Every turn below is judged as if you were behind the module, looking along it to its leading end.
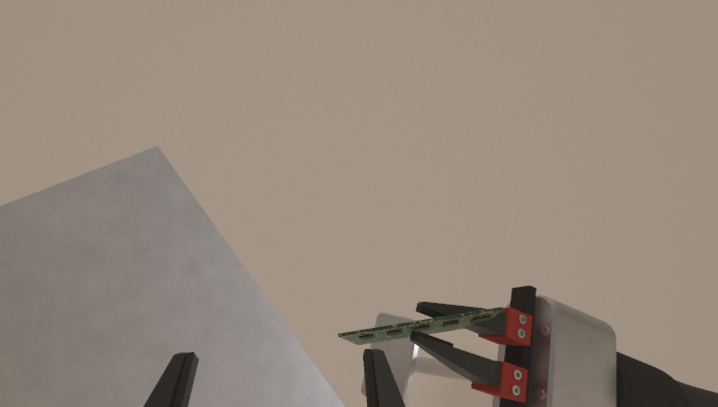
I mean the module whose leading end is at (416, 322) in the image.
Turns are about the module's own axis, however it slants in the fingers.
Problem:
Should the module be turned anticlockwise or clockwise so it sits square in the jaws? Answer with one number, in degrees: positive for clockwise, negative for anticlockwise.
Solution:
-23
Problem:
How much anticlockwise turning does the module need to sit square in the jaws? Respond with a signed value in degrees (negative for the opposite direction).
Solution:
+23
